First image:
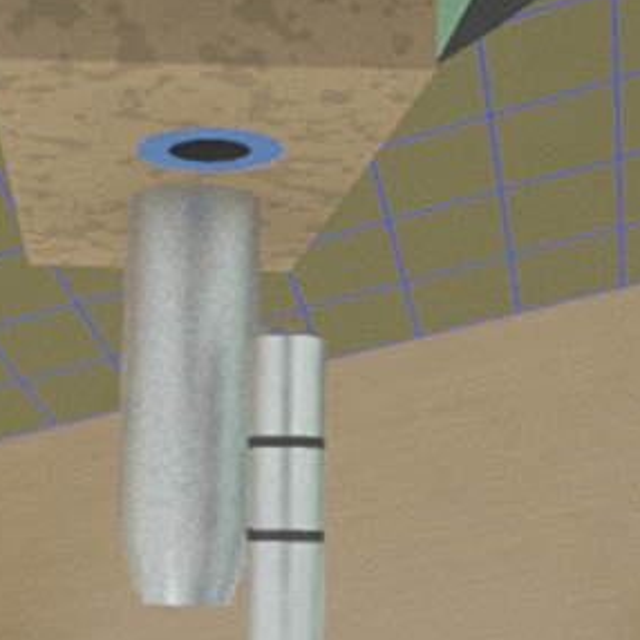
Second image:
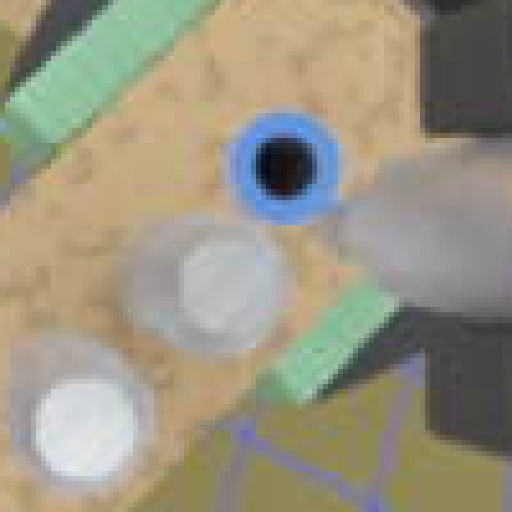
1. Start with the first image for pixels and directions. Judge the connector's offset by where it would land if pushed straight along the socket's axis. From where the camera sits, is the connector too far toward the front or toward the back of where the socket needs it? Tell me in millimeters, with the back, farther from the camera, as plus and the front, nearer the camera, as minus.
+3.0 mm
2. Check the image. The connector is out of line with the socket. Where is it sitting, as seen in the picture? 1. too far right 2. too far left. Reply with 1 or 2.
1
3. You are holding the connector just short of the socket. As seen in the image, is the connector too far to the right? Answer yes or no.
Yes
